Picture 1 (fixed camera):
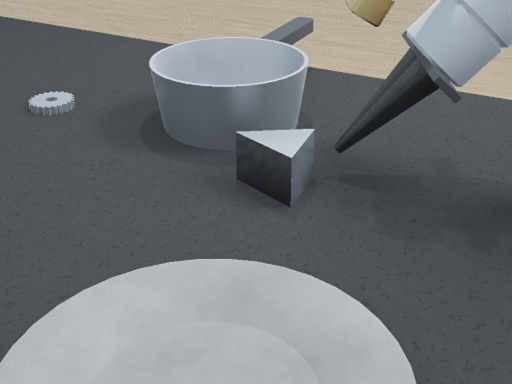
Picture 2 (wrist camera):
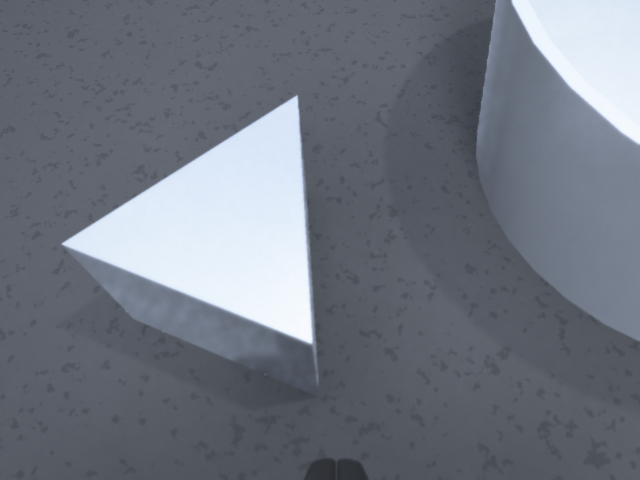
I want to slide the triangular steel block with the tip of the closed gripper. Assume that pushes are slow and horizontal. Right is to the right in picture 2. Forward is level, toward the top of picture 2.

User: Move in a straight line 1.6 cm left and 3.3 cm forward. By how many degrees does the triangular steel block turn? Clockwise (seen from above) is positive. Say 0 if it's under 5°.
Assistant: -16
